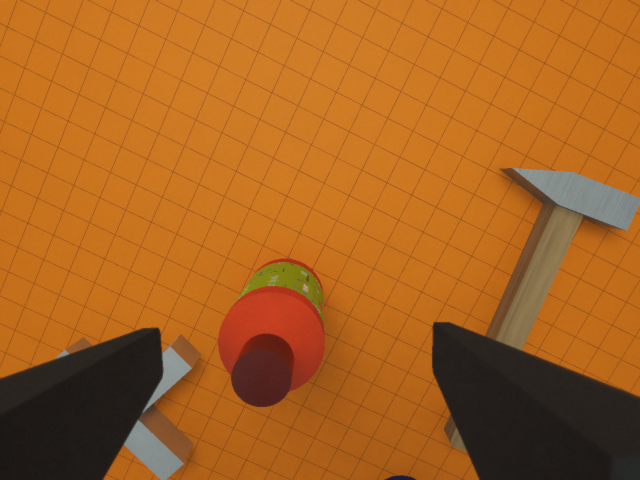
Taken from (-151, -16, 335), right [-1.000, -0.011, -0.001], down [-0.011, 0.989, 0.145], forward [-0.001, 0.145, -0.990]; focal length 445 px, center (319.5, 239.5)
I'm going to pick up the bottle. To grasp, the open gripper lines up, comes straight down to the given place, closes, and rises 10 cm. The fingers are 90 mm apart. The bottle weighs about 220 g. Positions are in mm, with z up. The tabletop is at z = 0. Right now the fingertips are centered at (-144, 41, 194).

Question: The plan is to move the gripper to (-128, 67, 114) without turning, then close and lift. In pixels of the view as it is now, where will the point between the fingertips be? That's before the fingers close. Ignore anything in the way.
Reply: (275, 337)

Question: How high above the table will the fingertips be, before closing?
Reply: 114 mm

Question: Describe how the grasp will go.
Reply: It's held firmly, and lifts cleanly.
